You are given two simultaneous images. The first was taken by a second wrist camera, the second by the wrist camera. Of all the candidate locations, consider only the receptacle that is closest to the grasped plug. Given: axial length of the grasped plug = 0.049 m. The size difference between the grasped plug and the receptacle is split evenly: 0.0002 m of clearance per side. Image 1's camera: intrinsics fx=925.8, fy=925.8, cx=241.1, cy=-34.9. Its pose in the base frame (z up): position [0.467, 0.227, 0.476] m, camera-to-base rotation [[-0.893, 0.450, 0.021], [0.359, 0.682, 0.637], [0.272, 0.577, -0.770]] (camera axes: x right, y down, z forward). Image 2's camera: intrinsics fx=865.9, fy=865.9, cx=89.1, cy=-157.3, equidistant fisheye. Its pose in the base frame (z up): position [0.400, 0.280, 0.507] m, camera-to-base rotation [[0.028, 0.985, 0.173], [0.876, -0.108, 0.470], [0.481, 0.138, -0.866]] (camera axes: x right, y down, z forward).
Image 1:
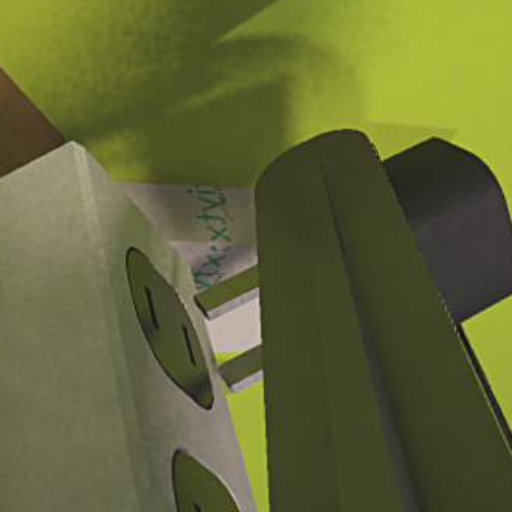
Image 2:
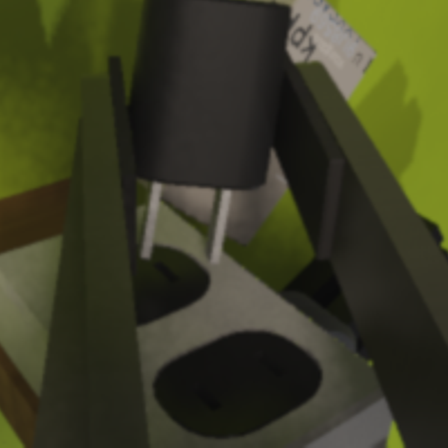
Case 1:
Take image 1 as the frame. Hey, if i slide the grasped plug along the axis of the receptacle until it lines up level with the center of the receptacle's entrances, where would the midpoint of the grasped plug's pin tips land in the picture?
x=195, y=353
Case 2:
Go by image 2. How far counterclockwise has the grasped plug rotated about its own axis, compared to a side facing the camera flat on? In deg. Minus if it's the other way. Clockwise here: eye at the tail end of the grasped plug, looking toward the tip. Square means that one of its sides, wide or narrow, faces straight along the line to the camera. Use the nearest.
11
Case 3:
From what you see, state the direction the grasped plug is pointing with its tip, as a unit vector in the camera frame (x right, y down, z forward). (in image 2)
[-0.14, 0.98, -0.14]
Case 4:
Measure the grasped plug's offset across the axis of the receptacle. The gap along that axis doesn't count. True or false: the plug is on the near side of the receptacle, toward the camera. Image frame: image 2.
False
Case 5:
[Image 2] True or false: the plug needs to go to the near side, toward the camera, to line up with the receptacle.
True
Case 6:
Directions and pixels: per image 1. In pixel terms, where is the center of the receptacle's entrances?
x=170, y=327
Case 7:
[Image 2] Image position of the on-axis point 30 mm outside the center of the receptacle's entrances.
x=132, y=146
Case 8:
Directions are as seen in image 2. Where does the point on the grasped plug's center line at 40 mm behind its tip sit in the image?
x=210, y=47
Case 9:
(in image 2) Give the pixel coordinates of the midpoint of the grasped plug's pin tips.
x=177, y=257
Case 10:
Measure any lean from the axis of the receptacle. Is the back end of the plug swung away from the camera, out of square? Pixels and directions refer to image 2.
Yes
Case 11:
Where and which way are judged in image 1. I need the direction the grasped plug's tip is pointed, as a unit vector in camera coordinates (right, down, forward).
[-0.89, 0.33, -0.31]
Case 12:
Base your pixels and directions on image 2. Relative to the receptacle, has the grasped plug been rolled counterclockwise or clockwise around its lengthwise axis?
clockwise
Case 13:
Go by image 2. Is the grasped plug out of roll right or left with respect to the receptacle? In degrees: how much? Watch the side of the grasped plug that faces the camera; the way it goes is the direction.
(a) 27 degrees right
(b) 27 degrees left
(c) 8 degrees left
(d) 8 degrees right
b
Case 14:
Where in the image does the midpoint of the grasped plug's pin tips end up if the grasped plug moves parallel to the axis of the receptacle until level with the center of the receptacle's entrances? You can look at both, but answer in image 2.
x=177, y=268
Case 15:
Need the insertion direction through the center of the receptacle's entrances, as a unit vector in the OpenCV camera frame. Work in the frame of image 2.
[0.05, 0.98, 0.18]
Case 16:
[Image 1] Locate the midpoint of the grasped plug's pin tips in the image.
x=211, y=345
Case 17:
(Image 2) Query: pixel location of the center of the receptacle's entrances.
x=136, y=283
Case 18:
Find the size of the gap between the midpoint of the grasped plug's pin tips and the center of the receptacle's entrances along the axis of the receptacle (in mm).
2.9 mm
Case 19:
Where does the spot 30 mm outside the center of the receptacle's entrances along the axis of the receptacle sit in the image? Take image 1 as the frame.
x=352, y=234
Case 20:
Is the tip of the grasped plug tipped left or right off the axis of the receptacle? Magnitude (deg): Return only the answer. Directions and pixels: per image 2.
left, 9 degrees
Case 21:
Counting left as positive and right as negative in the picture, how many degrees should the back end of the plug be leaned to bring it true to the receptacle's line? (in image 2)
9°
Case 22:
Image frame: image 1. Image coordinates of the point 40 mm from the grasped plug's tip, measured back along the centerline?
x=429, y=234
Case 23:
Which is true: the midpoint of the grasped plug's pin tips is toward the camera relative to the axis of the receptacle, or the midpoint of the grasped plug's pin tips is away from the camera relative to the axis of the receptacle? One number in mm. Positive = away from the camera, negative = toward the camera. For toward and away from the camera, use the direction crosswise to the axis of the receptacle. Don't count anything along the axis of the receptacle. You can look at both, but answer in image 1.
7.0
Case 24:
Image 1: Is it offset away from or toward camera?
Away
